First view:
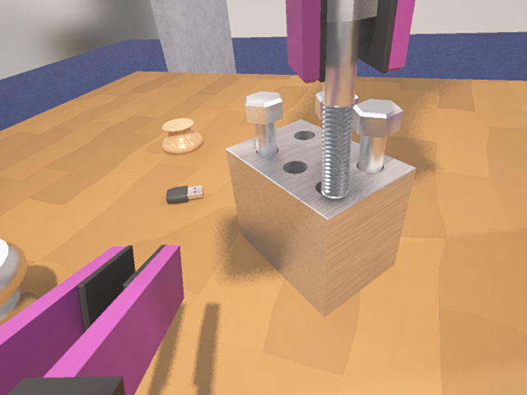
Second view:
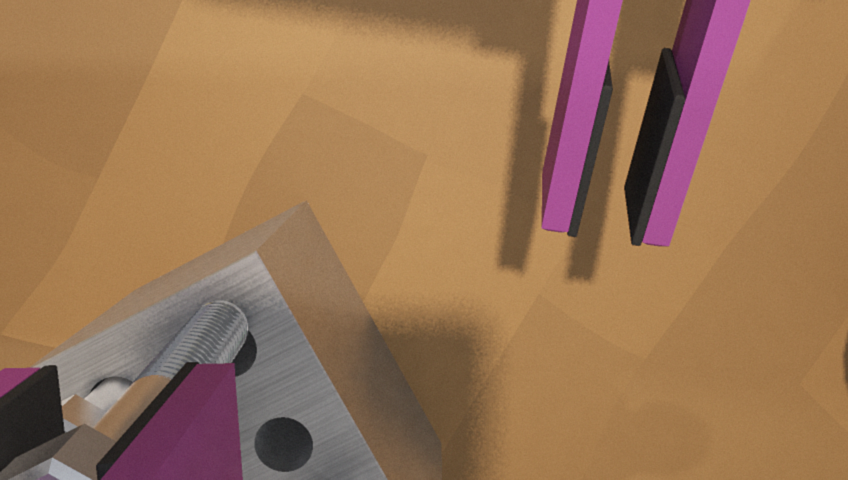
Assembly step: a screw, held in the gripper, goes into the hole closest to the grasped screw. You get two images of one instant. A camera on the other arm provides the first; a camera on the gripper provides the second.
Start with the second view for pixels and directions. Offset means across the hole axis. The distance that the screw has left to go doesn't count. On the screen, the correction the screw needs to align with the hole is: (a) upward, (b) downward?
(b) downward
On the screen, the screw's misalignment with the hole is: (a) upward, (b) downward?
(a) upward
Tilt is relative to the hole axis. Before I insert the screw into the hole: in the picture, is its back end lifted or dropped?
Dropped
